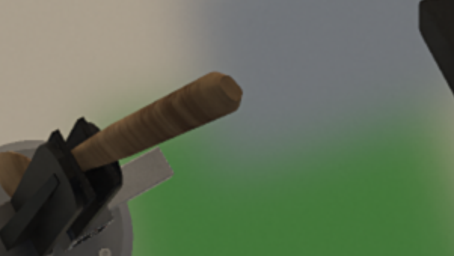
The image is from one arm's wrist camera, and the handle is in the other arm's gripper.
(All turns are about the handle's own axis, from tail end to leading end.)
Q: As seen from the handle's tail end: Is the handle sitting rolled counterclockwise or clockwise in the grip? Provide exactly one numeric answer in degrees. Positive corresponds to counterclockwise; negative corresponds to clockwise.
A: -16.5
